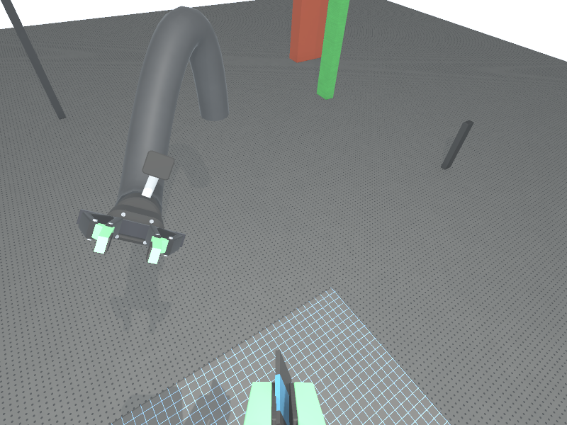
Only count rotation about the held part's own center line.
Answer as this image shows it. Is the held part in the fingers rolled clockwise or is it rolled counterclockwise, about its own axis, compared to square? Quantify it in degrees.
Counterclockwise, 16 degrees
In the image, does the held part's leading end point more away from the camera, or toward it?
Away
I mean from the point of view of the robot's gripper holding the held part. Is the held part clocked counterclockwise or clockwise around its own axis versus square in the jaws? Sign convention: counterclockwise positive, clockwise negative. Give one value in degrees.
+16
